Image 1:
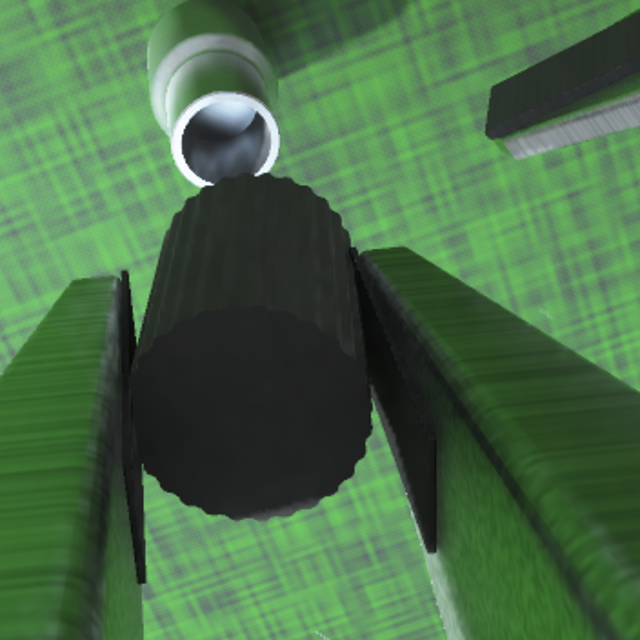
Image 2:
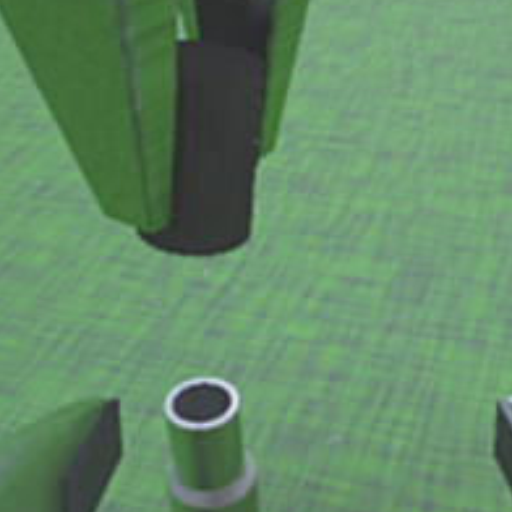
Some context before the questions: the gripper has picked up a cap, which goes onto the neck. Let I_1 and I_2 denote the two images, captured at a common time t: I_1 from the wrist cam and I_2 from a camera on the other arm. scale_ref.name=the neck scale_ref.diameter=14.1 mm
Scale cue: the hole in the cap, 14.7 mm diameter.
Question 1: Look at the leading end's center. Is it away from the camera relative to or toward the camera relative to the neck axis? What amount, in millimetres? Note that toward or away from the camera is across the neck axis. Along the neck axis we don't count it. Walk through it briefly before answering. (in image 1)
Image 1: leading end at (257, 262), neck at (226, 143)
Image 2: leading end at (194, 228), neck at (201, 402)
Let g be the gap along the axis, d the offset away from image 1's camera, and s the offset to the right in image 1
s ≈ 0.2 mm
In image 1 it looks 11.7 mm out along the axis: 0.38 g + 0.93 d = 11.7
In image 2 it looks 27.5 mm out along the axis: 0.74 g + 0.39 d - 0.54 s = 27.5
Solving: g = 39.1 mm, d = -3.4 mm
Final answer: Toward, 3.4 mm

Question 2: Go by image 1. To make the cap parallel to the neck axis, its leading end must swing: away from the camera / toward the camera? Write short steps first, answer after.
Leading end at (257, 262)
20 mm back along its center line: (250, 367)
If it were straight, that would be at (284, 377)
The difference has a component of 16.0 px toward the camera
At about 10.67 px/mm, that's 16.0 / 10.67 = 1.5 mm
Its rear end leans asin(1.5 / 20) = 4° that way, so its leading end points away from the camera
Final answer: Toward

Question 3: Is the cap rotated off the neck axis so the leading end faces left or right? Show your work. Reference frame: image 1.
Leading end at (257, 262)
20 mm back along its center line: (250, 367)
If it were straight, that would be at (284, 377)
The difference has a component of 31.0 px left
At about 12.55 px/mm, that's 31.0 / 12.55 = 2.5 mm
Its rear end leans asin(2.5 / 20) = 7° that way, so its leading end points right
Final answer: Right
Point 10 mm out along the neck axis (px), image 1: (233, 174)
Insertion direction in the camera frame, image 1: [-0.05, -0.38, 0.92]
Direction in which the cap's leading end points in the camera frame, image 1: [0.08, -0.34, 0.94]
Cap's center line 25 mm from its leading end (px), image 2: (198, 74)
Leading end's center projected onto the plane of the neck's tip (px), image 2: (215, 407)
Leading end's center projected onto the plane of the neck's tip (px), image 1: (222, 120)

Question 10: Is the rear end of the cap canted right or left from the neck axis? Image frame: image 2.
Right

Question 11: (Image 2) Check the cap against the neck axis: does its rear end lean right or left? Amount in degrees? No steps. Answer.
Right, 8°
